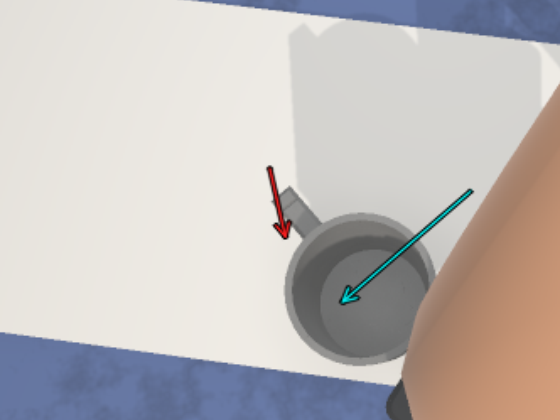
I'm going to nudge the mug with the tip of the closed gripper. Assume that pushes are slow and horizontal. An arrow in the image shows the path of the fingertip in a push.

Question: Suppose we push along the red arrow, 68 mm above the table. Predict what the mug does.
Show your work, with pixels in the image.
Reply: The push goes from [269, 168] to [285, 236].
In the image, it goes mostly down.
The center of mass is at [360, 287]. Projected to the push's height, it's at [357, 283].
The push's line passes left of the center of mass.
Pushing down, left of the center of mass, turns it counterclockwise.
Answer: It slides, and turns counterclockwise by about 15° (seen from above).
